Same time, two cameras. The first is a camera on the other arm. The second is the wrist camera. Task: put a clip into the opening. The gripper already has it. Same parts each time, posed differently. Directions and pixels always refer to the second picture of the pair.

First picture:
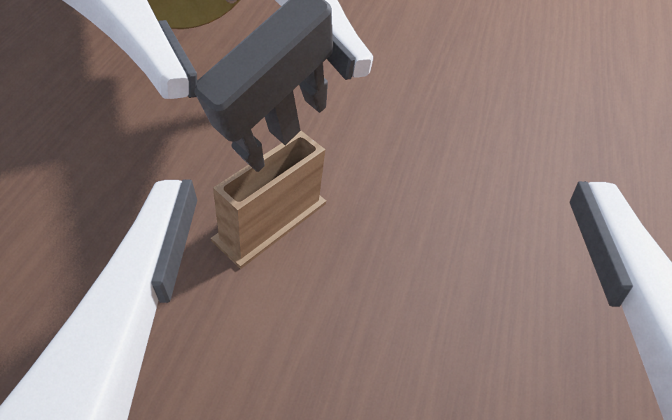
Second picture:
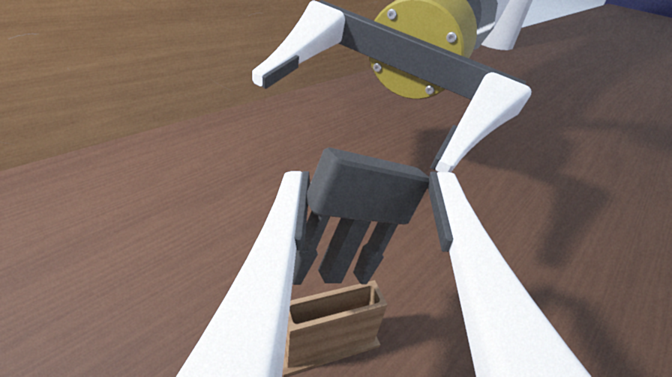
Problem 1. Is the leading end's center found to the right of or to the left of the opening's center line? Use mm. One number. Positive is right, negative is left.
-4.2

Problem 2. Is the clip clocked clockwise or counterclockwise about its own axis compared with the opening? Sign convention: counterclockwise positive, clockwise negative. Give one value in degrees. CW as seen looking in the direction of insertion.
+1.0

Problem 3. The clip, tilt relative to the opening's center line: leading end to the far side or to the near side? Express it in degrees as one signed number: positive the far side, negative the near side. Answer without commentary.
-17.0

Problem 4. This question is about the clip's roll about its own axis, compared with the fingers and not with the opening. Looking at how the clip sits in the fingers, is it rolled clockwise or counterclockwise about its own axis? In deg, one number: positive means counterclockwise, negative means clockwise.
+26.4
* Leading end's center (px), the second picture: (328, 277)
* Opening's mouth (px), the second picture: (335, 303)

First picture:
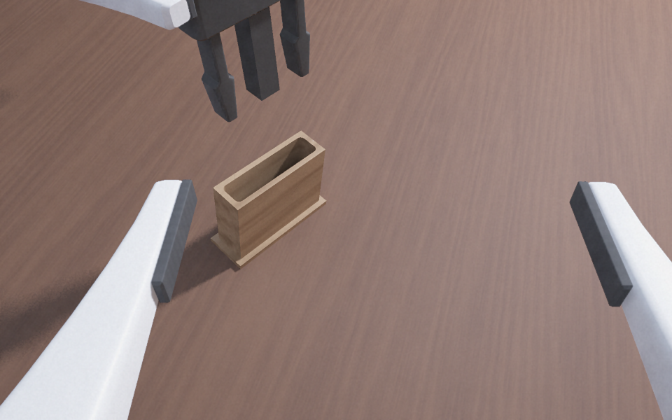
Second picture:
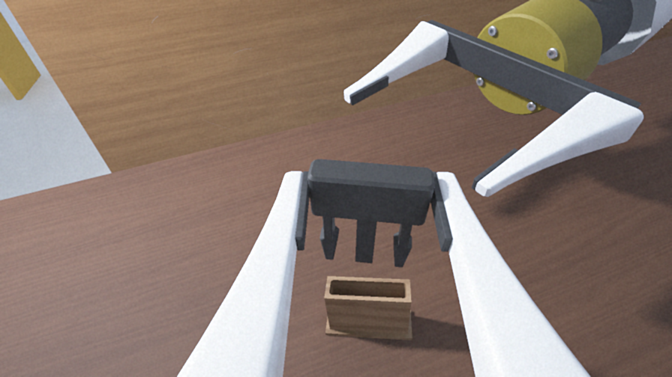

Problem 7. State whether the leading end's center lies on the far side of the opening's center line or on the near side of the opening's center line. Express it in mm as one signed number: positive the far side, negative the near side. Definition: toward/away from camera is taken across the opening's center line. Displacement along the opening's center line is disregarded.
-4.3

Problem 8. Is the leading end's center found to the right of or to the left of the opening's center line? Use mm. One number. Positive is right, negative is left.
-0.8

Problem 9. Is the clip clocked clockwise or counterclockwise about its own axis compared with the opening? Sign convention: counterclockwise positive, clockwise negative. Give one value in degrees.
-2.0

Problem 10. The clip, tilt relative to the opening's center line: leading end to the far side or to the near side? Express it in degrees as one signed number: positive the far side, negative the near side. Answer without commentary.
+5.7

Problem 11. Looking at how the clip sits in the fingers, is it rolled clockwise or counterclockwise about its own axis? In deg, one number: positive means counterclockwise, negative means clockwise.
-6.6
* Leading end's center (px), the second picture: (364, 255)
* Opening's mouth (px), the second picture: (367, 288)

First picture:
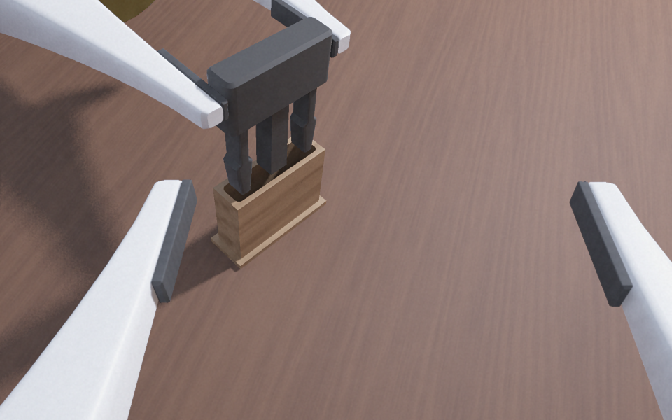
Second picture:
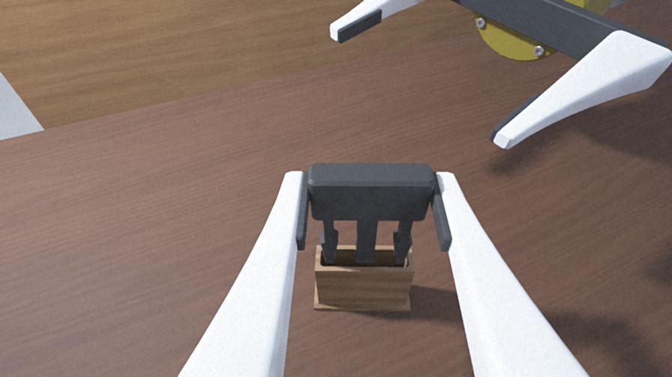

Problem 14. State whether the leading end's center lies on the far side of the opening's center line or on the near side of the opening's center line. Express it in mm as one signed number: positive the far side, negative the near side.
0.0

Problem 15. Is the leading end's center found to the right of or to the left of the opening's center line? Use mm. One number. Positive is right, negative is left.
0.0

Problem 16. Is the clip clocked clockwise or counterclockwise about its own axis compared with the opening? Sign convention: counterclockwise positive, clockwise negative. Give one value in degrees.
0.0

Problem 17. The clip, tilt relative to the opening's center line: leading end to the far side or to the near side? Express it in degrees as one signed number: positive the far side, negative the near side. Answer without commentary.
0.0

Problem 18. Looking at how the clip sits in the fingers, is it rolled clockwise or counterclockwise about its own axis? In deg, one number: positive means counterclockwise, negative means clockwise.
0.0
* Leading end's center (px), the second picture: (364, 255)
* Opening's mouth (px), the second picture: (364, 258)

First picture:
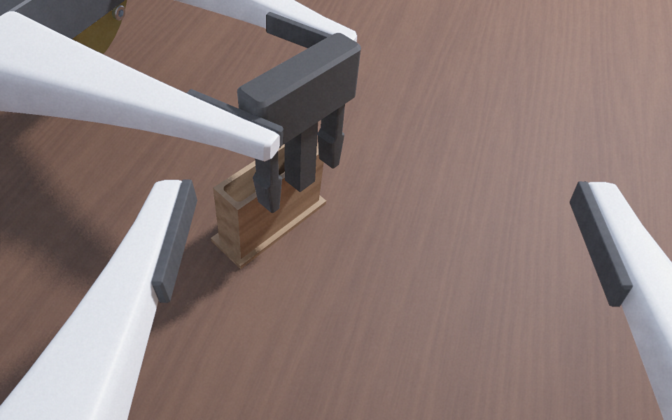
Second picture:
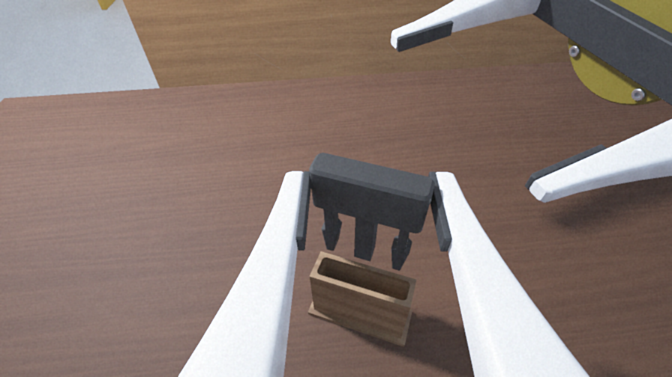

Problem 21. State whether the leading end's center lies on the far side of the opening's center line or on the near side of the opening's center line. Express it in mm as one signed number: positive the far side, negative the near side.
+10.9

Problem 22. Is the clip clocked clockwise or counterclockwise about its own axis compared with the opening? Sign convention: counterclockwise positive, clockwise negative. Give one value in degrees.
+0.1

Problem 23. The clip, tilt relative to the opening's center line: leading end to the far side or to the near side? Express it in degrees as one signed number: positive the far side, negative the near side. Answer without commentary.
+2.5

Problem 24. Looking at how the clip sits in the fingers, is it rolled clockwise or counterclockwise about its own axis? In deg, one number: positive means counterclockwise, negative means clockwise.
-18.3
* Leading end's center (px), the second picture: (364, 252)
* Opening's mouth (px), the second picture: (362, 277)

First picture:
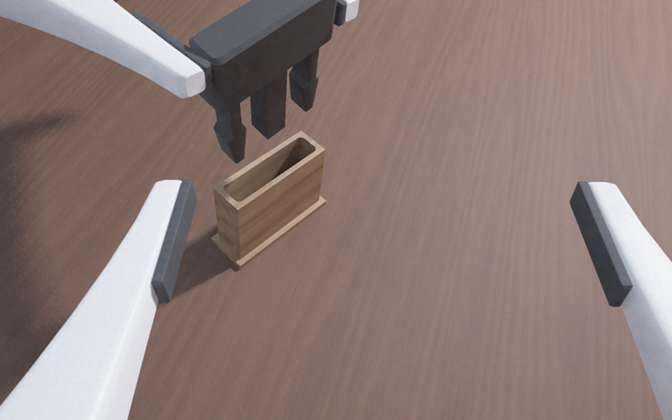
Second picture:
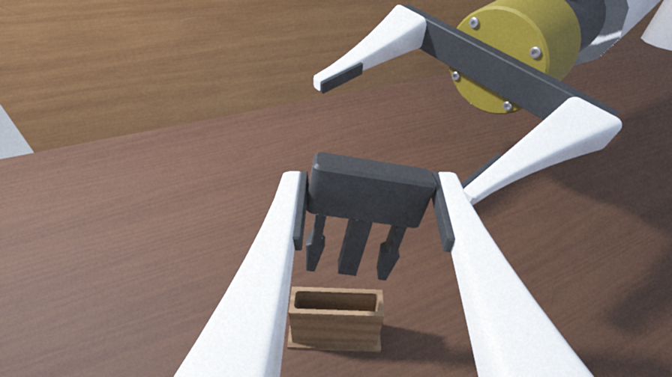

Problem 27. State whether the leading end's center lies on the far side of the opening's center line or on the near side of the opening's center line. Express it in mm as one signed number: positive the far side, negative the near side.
+1.6

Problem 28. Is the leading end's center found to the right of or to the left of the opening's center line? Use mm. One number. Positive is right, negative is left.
+2.7

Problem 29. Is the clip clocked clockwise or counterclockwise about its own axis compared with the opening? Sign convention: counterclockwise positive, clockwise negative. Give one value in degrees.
0.0

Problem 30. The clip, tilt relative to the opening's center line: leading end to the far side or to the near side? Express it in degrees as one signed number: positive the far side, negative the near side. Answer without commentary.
-8.7

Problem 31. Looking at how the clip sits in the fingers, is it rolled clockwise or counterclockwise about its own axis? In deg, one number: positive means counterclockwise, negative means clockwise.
+1.1
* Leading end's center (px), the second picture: (346, 268)
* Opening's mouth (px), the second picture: (336, 300)

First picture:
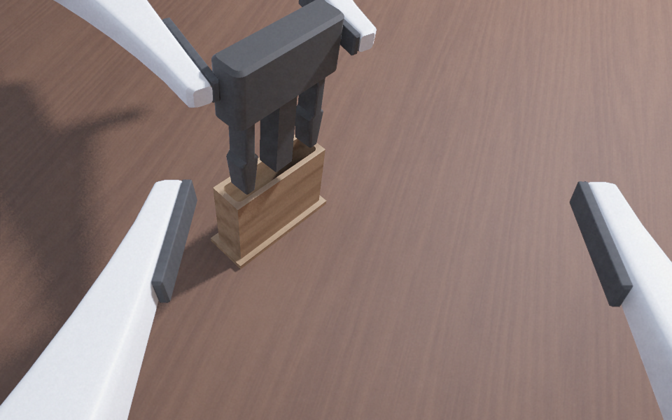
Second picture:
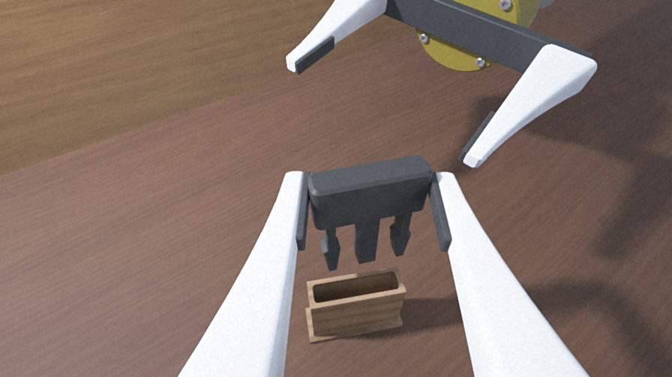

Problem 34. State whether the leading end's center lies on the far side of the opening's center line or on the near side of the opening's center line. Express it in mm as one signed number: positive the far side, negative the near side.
+7.4

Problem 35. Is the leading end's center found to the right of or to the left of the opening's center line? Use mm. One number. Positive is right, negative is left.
+2.1

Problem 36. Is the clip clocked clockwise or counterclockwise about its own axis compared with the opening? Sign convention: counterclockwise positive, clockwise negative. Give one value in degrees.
+2.8

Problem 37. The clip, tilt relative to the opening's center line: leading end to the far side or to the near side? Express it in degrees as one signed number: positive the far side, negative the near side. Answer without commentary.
-0.4

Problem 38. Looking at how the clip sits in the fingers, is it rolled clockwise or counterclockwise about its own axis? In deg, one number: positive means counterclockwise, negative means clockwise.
+14.7
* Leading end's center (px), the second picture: (364, 255)
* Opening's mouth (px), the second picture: (356, 286)
